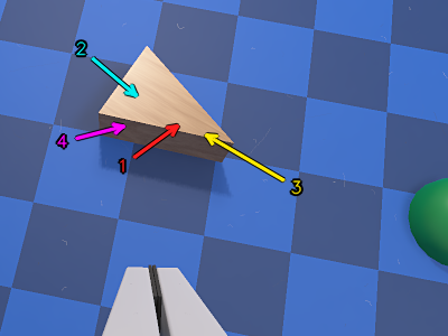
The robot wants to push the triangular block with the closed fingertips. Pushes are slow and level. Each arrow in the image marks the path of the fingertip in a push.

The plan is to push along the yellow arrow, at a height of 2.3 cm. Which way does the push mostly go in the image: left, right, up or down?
left

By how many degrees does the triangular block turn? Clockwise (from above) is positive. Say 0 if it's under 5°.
0
